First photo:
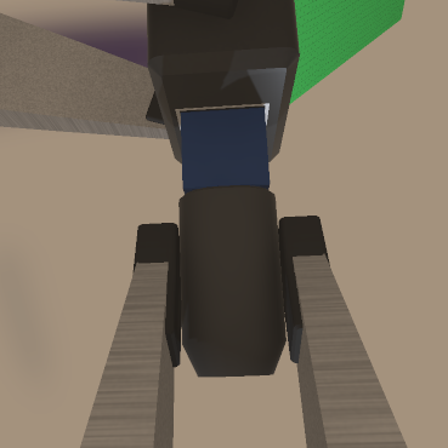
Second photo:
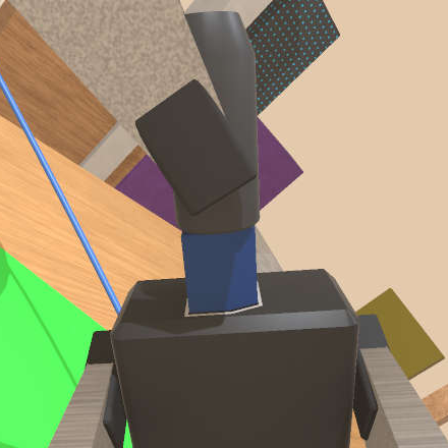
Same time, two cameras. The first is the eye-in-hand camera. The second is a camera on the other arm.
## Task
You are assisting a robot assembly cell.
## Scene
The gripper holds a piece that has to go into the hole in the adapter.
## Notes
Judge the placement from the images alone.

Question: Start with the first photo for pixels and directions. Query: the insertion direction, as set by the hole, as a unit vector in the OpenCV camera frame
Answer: [-0.03, -0.96, 0.26]

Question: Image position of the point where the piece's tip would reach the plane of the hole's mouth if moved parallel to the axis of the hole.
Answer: [223, 123]

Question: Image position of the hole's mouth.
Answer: [223, 123]

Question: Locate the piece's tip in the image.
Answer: [223, 124]

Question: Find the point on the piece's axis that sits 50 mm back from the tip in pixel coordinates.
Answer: [235, 368]

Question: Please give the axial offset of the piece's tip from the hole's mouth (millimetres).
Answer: 0.2 mm

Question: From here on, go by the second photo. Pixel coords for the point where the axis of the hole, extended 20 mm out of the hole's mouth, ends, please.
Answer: [217, 204]

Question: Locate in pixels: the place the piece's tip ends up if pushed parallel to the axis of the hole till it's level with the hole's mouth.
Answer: [223, 294]

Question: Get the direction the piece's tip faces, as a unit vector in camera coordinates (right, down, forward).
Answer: [0.07, 0.90, 0.43]

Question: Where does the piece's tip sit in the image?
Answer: [223, 294]

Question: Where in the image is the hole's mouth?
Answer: [223, 294]

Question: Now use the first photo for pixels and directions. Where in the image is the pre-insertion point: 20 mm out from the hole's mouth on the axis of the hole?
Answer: [227, 214]

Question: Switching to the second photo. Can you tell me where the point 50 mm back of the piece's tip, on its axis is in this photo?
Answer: [204, 27]

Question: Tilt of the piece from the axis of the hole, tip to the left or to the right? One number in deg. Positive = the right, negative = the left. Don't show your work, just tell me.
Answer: 0
